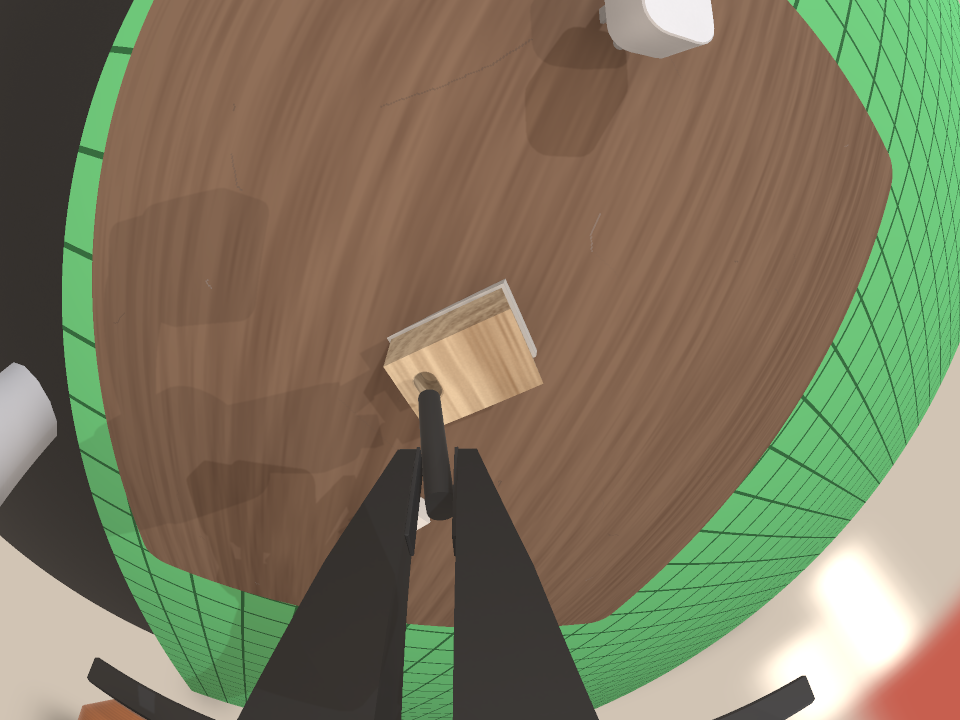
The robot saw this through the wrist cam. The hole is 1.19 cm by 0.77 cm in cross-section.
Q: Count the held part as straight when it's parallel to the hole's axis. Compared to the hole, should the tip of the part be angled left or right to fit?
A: Right.
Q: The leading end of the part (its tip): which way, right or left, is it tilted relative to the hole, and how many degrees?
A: Left, 5°
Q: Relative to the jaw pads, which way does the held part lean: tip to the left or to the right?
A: left
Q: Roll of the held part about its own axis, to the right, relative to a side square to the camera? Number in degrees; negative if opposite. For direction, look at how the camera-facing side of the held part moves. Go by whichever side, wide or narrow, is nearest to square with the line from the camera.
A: 0
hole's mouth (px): (427, 387)
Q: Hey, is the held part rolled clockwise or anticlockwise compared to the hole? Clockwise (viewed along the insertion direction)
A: clockwise
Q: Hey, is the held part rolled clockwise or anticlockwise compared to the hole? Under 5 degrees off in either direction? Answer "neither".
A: clockwise
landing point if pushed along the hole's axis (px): (430, 385)
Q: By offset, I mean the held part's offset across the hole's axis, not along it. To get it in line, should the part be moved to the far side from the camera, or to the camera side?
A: To the far side from the camera, 0.7 mm.
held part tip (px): (429, 403)
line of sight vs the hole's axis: 33 degrees
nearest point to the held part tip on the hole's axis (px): (426, 405)
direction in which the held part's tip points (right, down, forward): [-0.16, -0.50, 0.85]
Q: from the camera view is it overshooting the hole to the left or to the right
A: to the right
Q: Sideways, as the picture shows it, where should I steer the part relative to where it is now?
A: Further left
